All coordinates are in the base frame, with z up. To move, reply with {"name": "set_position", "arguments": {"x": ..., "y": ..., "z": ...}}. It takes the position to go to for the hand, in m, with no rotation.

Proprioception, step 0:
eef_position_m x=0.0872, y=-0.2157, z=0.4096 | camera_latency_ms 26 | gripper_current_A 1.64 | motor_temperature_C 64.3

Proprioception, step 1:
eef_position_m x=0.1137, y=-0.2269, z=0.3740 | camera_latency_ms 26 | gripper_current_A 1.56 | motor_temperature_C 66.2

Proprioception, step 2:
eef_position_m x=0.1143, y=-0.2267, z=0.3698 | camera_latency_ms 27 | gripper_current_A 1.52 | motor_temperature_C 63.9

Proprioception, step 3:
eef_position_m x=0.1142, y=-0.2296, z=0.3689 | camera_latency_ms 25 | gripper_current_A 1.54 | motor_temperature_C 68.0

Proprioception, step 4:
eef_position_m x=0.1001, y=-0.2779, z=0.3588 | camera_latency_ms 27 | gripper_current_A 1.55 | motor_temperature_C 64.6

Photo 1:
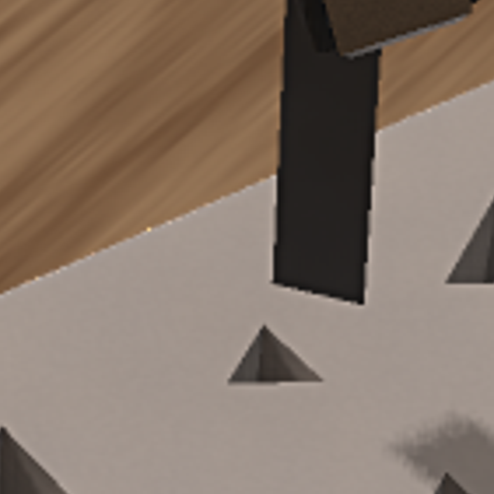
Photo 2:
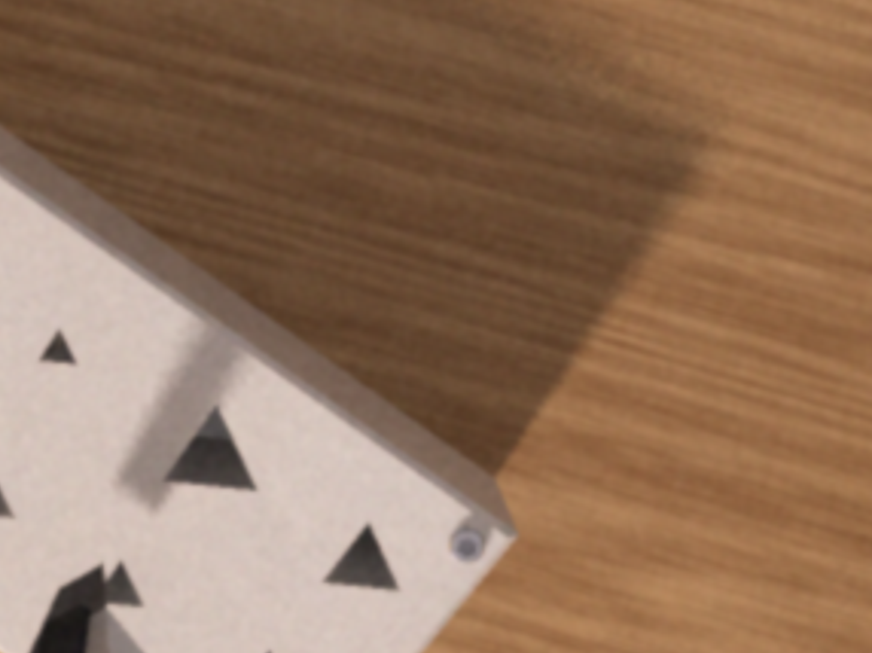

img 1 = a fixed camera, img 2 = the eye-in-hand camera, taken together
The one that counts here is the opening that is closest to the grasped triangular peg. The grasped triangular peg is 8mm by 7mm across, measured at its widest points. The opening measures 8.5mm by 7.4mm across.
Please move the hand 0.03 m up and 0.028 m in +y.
{"name": "set_position", "arguments": {"x": 0.1001, "y": -0.2499, "z": 0.3888}}

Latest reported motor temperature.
64.6 C

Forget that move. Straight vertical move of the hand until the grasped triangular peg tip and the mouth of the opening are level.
{"name": "set_position", "arguments": {"x": 0.1001, "y": -0.2779, "z": 0.3499}}
